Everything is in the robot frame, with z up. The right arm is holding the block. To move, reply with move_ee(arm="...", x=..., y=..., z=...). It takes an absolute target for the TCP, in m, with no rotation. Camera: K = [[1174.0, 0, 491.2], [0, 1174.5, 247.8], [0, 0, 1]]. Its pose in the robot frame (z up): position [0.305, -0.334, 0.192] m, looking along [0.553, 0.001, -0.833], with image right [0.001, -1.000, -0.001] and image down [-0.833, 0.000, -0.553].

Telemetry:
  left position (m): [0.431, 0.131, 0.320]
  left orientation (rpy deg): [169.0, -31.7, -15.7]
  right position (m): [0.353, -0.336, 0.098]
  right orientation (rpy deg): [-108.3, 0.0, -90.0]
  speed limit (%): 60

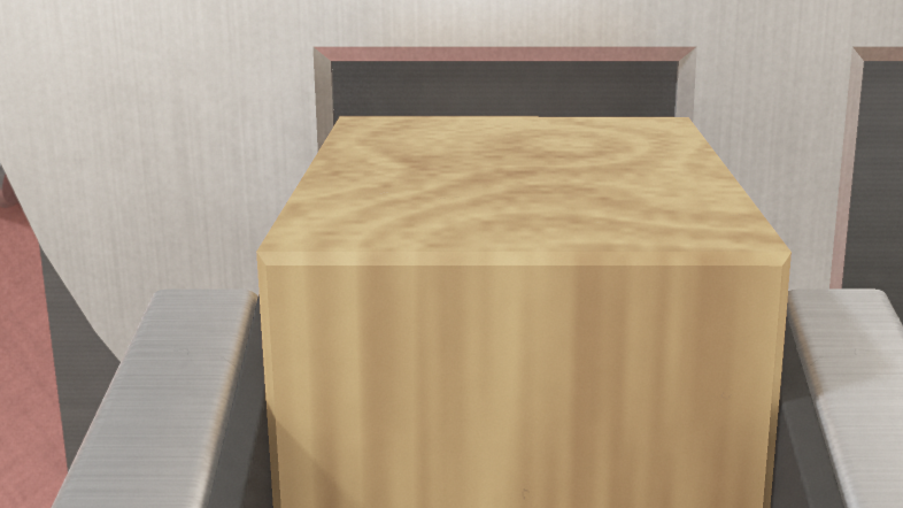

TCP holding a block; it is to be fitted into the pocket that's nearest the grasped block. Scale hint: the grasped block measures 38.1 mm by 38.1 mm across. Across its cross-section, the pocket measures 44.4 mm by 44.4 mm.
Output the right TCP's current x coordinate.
0.353 m
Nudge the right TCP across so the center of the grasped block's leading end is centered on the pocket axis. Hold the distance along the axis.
move_ee(arm="right", x=0.353, y=-0.335, z=0.097)
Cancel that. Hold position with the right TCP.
move_ee(arm="right", x=0.353, y=-0.336, z=0.098)
